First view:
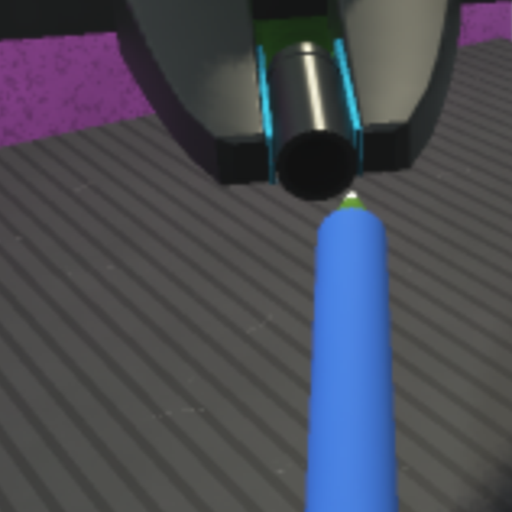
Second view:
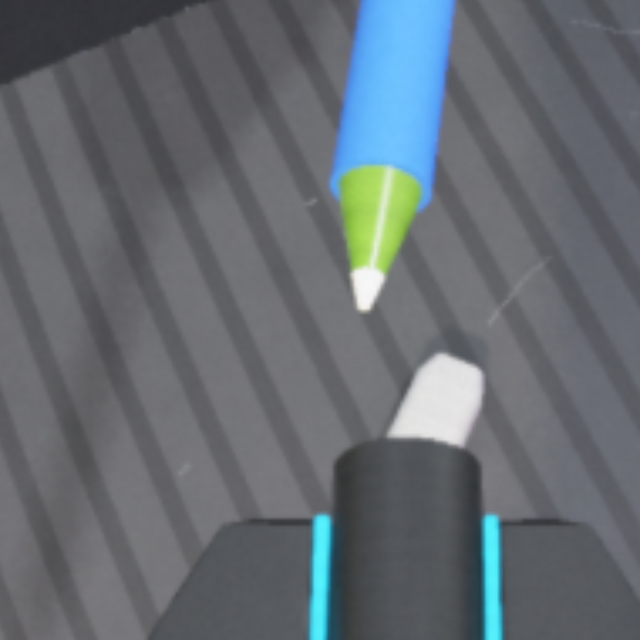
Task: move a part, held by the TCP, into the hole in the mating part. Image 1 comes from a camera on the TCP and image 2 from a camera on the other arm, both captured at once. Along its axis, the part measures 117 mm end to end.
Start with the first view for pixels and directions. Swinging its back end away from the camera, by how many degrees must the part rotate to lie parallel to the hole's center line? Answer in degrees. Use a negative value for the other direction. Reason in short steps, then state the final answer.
Leading end at (351, 195)
50 mm back along its center line: (351, 416)
If it were straight, that would be at (399, 442)
The difference has a component of 31.4 px nearer to the camera
At about 6.9 px/mm, that's 31.4 / 6.9 = 4.6 mm
Its back end leans asin(4.6 / 50) = 5° that way, so its leading end points further from the camera
=> 5
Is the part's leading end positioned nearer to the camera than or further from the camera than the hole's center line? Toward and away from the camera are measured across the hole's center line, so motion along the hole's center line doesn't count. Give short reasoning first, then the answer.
The first view: leading end at (351, 195), hole at (317, 166)
The second view: leading end at (363, 307), hole at (407, 471)
Let g be the gap along the axis, d the offset away from the first view's camera, and s the offset to the right in the first view
s ≈ 4.1 mm
In the first view it looks 4.6 mm out along the axis: 0.52 g + 0.86 d - 0.02 s = 4.6
In the second view it looks 13.9 mm out along the axis: 0.89 g - 0.46 d + 0.04 s = 13.9
Solving: g = 13.9 mm, d = -3.0 mm
=> nearer
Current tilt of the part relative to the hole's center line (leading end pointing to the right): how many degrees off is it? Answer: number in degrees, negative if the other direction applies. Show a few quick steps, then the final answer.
Leading end at (351, 195)
50 mm back along its center line: (351, 416)
If it were straight, that would be at (399, 442)
The difference has a component of 42.1 px to the left
At about 9.36 px/mm, that's 42.1 / 9.36 = 4.5 mm
Its back end leans asin(4.5 / 50) = 5° that way, so its leading end points to the right
=> 5
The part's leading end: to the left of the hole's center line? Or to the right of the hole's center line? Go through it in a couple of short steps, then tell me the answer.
Leading end at (351, 195), hole at (317, 166)
Gap along the axis ≈ 14.0 mm
Pushed straight in, it lands at (342, 144)
Its miss has a component of 28.2 px to the right
Scale that way ≈ 6.88 px/mm
Offset = 28.2 / 6.88 = 4.1 mm
=> right
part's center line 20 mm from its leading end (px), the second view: (390, 118)
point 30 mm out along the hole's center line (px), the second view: (410, 183)
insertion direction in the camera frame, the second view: [0.00, 0.79, -0.62]
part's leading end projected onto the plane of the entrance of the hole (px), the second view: (359, 452)
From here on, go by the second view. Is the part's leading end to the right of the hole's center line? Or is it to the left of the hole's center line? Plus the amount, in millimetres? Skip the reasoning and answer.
3.9 mm left
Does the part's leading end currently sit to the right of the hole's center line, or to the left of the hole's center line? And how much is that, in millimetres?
3.9 mm left
